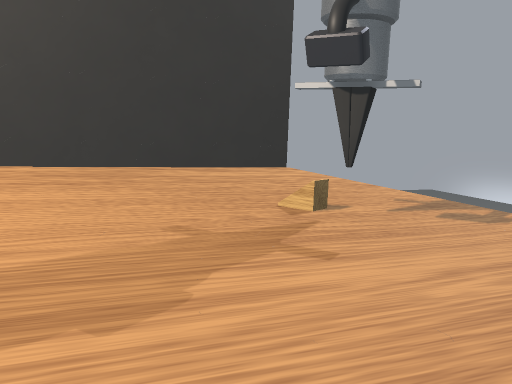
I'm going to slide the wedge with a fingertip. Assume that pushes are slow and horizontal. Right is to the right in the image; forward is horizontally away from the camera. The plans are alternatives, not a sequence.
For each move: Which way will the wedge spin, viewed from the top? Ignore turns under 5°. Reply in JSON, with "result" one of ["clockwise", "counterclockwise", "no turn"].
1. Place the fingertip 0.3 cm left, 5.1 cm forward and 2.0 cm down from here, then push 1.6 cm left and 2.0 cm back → {"result": "clockwise"}
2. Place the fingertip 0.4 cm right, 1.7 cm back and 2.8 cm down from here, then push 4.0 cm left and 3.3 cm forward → {"result": "clockwise"}
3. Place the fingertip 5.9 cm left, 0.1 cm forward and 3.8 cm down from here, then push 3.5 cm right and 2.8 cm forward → {"result": "counterclockwise"}
